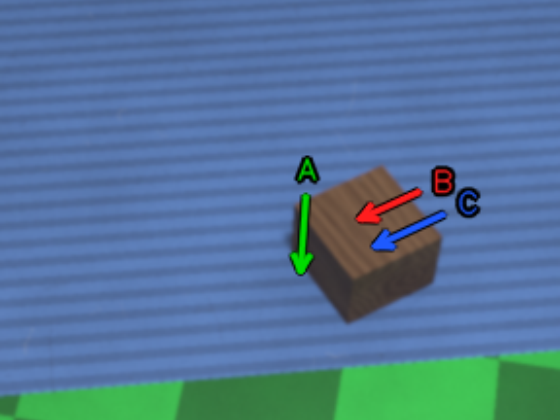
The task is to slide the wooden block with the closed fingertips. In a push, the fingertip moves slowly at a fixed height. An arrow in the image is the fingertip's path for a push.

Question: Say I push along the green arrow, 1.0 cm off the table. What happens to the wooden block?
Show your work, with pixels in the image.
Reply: The push goes from (305, 196) to (300, 271).
In the image, it goes mostly down.
The center of mass is at (364, 244). Projected to the push's height, it's at (363, 252).
The push's line passes left of the center of mass.
Pushing down, left of the center of mass, turns it counterclockwise.
Answer: It slides, and turns counterclockwise by about 45° (seen from above).
